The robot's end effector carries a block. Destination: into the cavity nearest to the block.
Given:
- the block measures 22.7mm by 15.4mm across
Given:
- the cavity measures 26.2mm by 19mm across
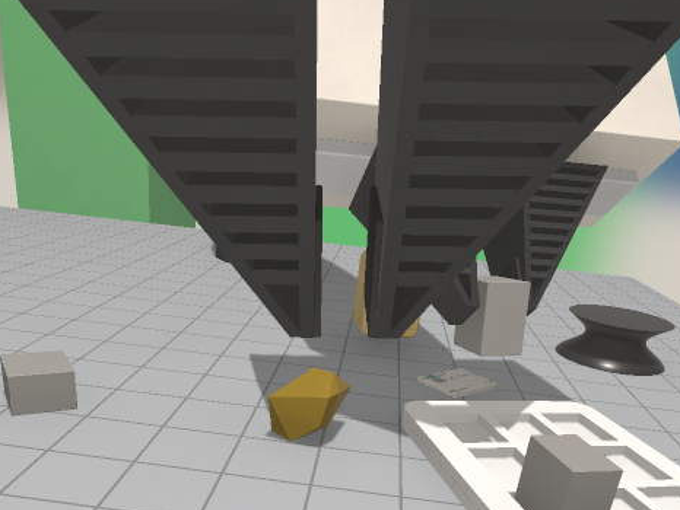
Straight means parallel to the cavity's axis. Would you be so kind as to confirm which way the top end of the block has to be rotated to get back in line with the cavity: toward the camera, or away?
Toward
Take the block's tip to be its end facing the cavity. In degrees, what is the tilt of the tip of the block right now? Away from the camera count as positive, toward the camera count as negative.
-5°
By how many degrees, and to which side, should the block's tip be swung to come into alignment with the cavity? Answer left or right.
6 degrees, left
